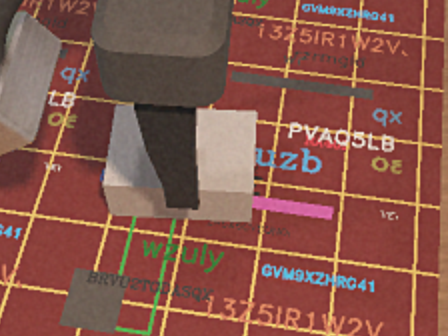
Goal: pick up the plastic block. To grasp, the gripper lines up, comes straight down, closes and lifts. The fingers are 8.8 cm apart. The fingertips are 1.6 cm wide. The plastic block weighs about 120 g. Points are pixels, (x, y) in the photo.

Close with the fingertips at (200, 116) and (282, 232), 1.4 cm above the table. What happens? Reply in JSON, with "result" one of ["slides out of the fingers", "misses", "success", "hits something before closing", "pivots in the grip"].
{"result": "slides out of the fingers"}
